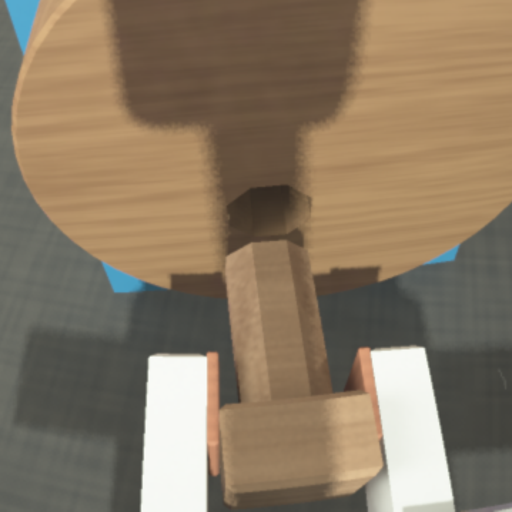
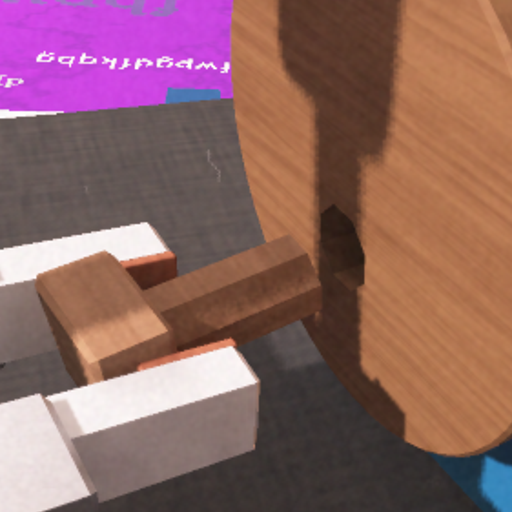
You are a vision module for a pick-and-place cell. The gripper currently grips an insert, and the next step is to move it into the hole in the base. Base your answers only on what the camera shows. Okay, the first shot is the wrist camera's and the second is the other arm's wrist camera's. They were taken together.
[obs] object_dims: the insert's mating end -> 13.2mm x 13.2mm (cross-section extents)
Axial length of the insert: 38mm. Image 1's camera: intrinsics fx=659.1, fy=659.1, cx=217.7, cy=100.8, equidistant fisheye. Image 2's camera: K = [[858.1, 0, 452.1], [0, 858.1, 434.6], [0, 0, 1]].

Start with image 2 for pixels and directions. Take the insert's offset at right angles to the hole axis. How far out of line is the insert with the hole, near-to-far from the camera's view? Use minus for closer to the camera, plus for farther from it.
+3 mm
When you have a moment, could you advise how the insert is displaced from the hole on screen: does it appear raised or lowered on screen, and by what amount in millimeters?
Lowered, 2 mm
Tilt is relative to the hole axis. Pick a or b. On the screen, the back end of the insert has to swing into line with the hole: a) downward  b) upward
b
